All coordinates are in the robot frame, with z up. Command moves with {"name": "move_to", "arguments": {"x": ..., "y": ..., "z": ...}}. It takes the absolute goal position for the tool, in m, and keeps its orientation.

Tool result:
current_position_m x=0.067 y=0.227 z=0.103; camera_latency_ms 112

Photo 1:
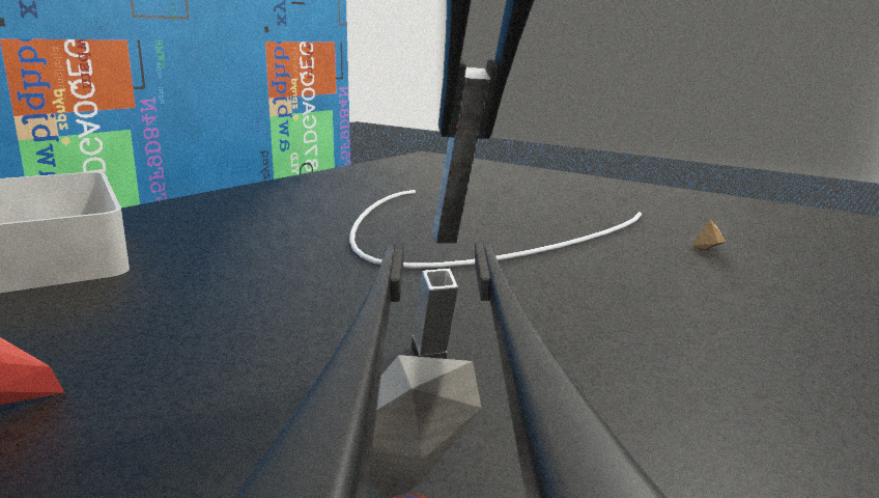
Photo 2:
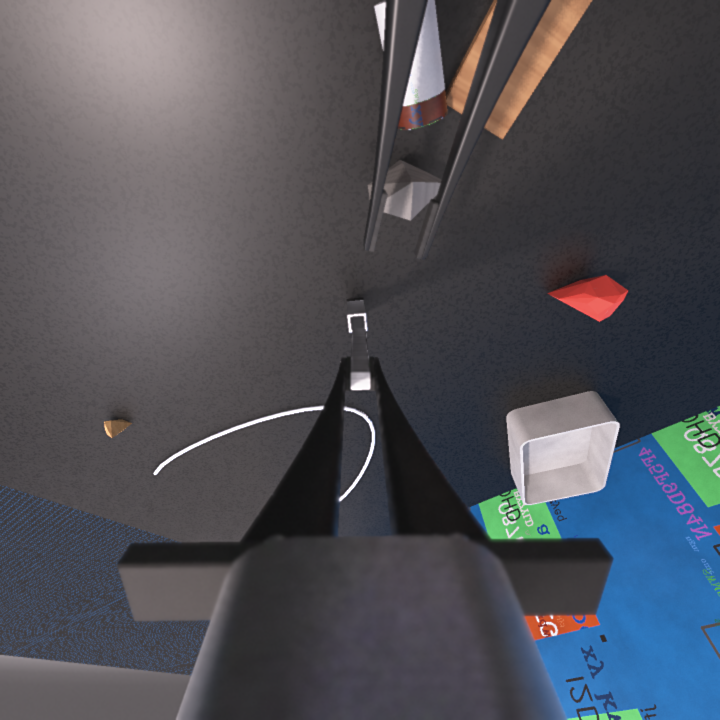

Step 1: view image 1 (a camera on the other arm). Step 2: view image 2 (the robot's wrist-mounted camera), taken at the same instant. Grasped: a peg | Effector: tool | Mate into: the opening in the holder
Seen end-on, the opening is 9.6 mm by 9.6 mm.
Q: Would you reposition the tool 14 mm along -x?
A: {"name": "move_to", "arguments": {"x": 0.053, "y": 0.227, "z": 0.103}}

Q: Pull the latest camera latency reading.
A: 112 ms
